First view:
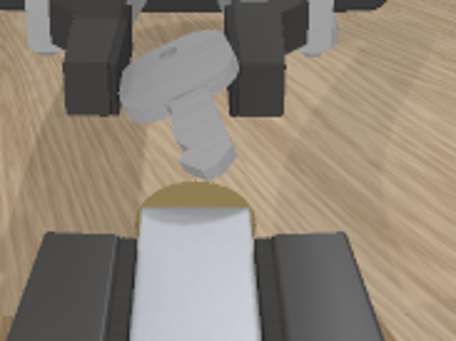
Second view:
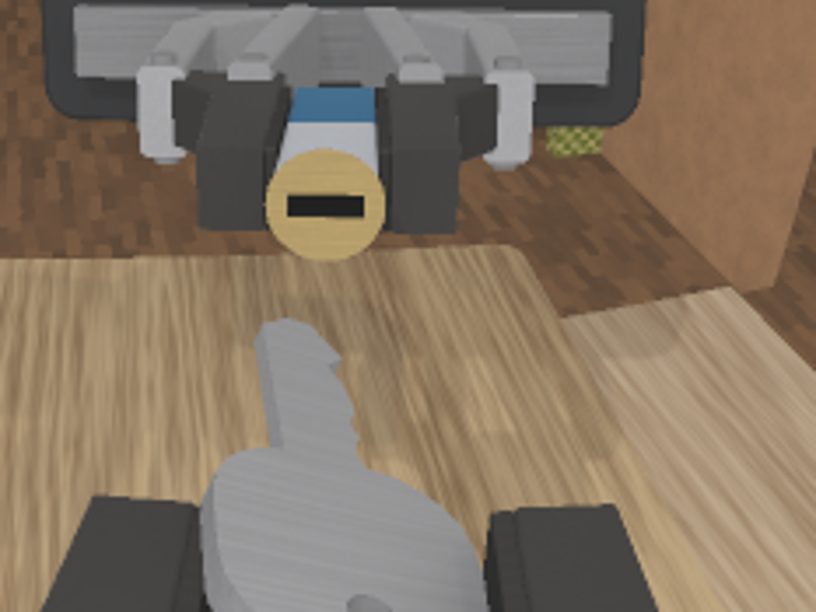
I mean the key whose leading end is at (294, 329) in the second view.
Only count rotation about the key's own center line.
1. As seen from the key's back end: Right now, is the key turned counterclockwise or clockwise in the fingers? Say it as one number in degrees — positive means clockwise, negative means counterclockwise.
24
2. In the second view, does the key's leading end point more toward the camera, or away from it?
Away
